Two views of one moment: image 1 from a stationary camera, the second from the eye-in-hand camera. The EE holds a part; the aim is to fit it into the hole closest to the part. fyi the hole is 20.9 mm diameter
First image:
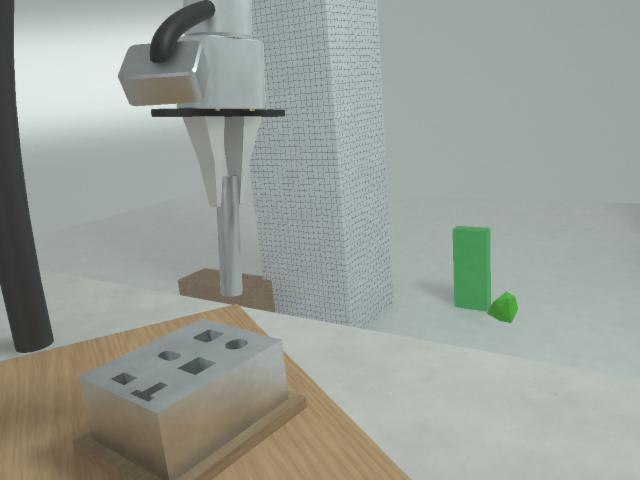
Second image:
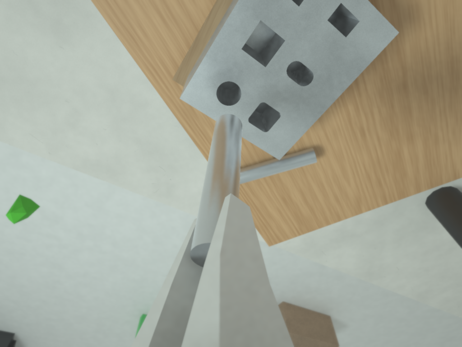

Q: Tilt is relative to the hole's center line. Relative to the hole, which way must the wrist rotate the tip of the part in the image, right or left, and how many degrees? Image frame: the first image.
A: Right, 5 degrees
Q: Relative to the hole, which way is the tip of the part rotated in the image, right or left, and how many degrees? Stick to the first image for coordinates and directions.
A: Left, 5 degrees
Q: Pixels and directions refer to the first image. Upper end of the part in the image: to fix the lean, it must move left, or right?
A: left
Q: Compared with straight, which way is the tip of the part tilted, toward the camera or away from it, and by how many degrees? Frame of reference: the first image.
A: Toward the camera, 3°
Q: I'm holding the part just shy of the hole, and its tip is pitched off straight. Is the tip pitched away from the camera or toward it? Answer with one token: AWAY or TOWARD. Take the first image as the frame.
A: TOWARD
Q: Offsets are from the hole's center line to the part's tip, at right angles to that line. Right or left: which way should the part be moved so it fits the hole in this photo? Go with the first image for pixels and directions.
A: left
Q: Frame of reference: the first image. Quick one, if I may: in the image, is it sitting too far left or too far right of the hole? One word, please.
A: right
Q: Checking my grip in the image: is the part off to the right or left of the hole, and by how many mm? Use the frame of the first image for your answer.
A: Right, 2.1 mm
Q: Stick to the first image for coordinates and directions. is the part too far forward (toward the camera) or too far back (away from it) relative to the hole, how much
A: too far back, 6.2 mm
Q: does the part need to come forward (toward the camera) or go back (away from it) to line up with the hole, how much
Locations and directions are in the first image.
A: forward, 6.2 mm
